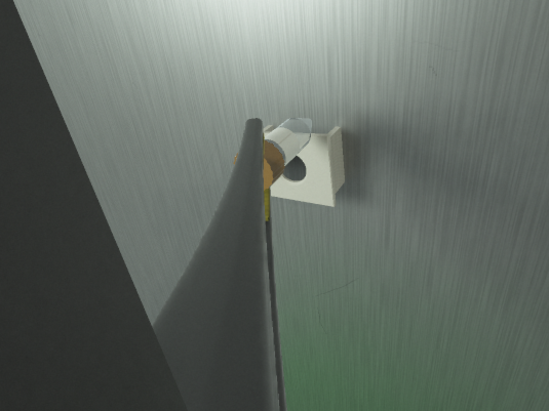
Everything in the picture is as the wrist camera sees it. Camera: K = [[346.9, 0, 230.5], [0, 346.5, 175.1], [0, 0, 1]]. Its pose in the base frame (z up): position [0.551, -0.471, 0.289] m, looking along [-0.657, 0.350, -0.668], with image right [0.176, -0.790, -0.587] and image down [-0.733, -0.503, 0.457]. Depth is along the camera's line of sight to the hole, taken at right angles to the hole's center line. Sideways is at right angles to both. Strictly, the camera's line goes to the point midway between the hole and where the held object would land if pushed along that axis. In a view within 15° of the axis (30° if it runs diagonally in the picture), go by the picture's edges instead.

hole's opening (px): (290, 168)
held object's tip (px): (308, 121)
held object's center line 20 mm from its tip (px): (287, 140)
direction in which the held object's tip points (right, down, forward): [0.59, -0.49, 0.65]
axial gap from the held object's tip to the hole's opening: 1.1 mm
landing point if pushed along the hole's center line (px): (309, 121)
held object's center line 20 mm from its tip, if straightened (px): (287, 138)
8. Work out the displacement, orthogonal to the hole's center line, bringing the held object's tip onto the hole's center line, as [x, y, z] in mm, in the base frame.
[-29.6, 0.4, 0.0]
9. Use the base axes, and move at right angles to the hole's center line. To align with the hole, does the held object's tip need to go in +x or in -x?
-x
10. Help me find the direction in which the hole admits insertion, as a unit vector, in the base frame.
[0.00, 0.00, -1.00]
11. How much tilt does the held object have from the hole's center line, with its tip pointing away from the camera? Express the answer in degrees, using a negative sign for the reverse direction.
-1.6
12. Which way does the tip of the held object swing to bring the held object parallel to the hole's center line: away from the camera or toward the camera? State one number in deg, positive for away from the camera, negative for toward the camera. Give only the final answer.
1.6
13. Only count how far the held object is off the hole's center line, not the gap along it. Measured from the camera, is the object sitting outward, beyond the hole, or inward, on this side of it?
Inward
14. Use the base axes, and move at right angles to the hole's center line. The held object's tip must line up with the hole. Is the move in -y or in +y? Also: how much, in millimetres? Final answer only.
+y, 0.4 mm
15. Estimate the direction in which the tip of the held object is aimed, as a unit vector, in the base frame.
[0.03, 0.01, -1.00]
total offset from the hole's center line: 29.6 mm
